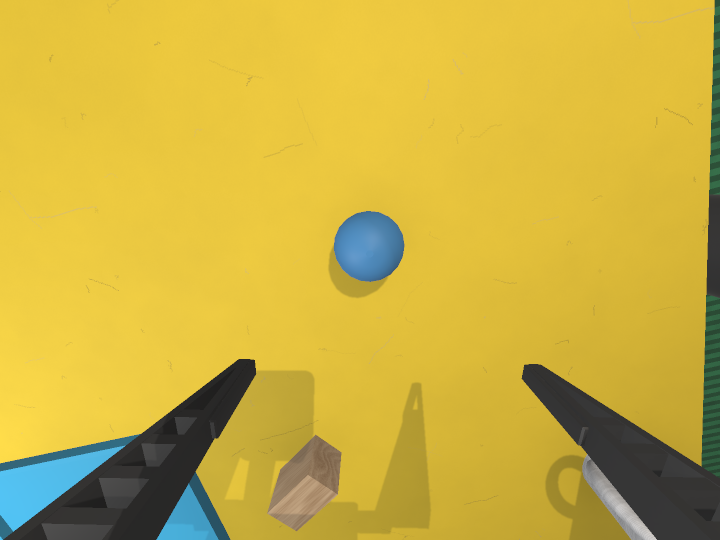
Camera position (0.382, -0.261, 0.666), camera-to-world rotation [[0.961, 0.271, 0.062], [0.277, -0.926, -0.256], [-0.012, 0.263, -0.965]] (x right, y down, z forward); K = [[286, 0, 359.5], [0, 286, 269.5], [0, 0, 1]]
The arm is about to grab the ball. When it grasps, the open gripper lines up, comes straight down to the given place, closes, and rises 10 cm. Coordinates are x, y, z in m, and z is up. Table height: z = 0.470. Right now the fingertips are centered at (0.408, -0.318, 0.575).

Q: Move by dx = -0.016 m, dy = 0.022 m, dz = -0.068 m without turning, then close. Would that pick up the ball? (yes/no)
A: no

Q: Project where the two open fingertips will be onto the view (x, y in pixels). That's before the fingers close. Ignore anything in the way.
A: (279, 256) and (447, 259)

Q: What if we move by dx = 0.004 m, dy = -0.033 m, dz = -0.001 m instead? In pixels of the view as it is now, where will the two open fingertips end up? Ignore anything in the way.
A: (251, 436) and (493, 441)

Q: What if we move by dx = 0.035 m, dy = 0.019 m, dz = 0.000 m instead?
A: (363, 346) and (637, 350)

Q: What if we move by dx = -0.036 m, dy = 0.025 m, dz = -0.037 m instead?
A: (217, 254) and (427, 257)

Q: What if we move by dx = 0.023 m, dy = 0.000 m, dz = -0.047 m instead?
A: (332, 324) and (515, 327)
